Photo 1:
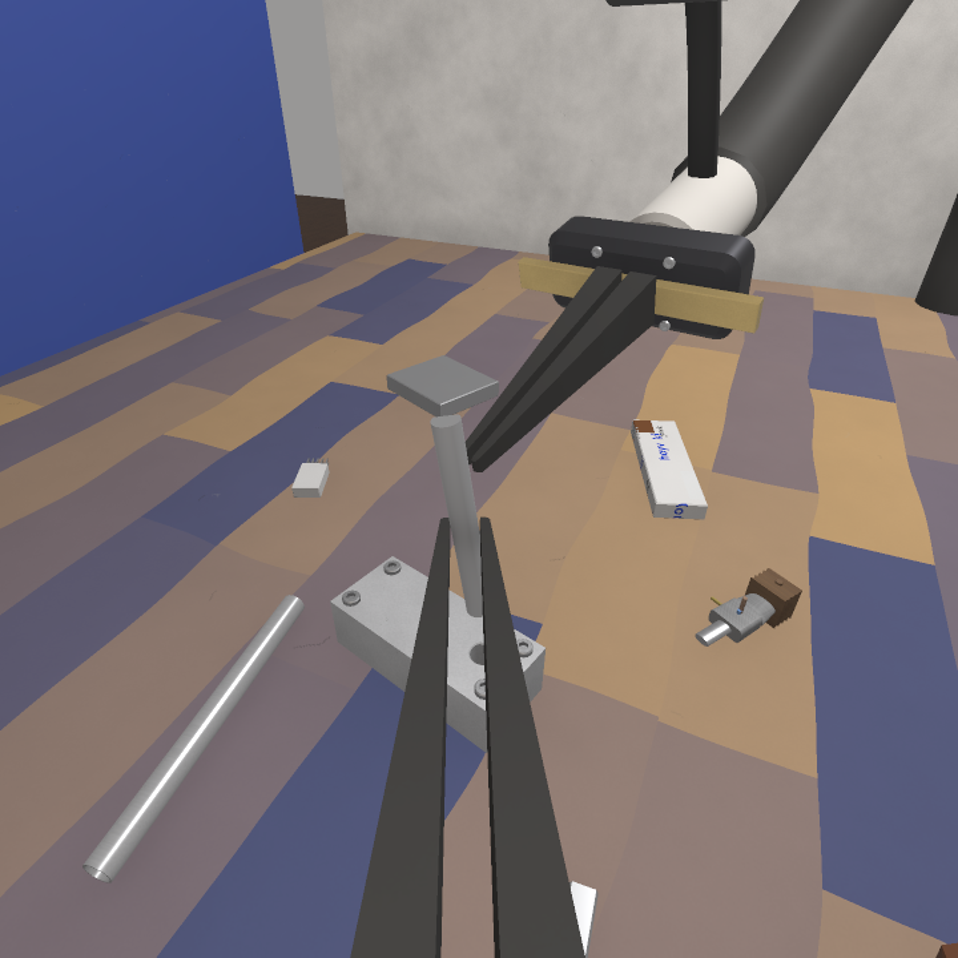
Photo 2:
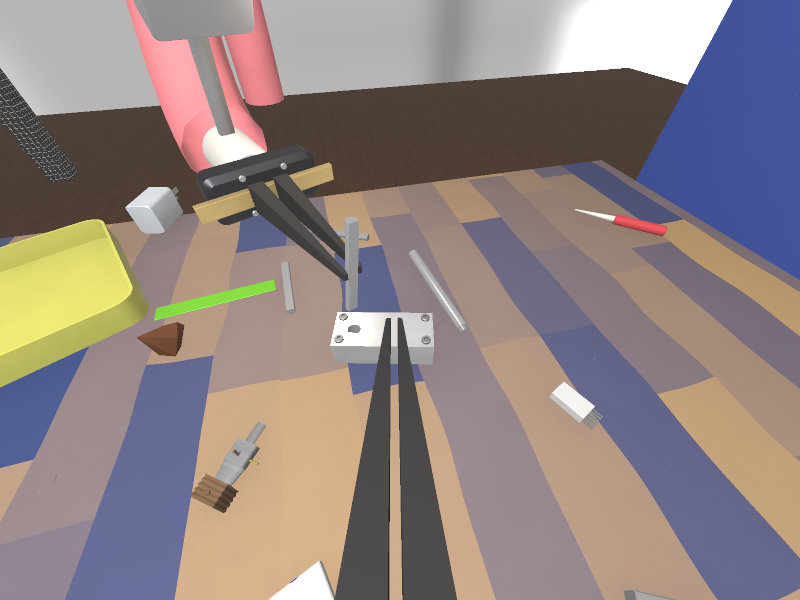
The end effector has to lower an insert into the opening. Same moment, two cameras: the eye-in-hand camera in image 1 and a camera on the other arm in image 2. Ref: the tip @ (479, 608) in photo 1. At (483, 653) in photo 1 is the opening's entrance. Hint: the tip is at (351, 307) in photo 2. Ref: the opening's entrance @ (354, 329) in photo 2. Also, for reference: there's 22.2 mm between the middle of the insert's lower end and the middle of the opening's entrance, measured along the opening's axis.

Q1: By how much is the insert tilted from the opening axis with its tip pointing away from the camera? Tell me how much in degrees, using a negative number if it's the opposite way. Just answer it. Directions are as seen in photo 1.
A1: -1
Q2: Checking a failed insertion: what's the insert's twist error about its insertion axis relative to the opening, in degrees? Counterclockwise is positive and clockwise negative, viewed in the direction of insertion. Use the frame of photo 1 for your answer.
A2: 40°
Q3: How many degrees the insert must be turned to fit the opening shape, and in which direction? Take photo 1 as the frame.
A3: 40° clockwise
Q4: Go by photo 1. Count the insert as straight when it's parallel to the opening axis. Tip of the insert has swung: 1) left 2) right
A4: 2
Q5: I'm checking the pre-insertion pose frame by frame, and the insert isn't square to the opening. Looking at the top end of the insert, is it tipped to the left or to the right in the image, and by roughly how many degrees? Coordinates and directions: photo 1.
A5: To the left, about 8°
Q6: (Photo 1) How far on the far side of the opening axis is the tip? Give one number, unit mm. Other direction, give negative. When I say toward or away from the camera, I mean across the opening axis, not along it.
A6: -1
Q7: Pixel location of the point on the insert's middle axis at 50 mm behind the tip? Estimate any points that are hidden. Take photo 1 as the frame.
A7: (455, 475)
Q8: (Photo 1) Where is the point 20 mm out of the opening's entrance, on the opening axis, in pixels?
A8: (483, 611)
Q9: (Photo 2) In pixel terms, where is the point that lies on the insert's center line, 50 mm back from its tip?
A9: (351, 246)
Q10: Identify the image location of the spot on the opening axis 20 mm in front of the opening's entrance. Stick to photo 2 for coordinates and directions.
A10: (350, 311)
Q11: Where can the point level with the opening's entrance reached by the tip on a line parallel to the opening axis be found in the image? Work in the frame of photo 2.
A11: (355, 327)
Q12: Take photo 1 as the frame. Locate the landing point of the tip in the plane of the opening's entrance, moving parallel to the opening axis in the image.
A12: (478, 654)
